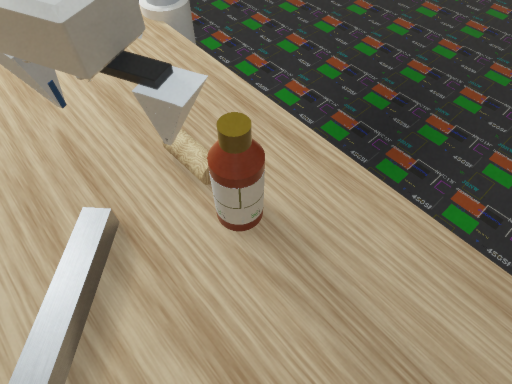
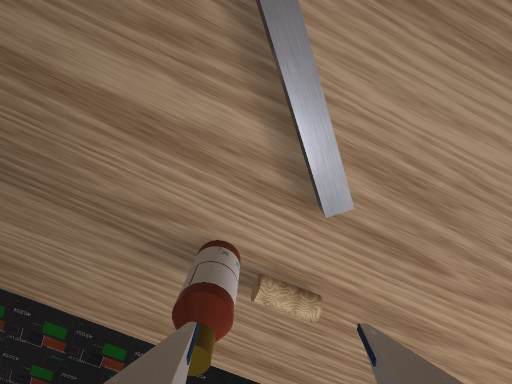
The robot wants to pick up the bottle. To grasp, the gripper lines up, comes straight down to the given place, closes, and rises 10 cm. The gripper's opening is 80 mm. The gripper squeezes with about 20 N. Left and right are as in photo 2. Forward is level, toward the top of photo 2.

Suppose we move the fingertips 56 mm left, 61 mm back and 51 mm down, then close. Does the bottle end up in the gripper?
Yes.
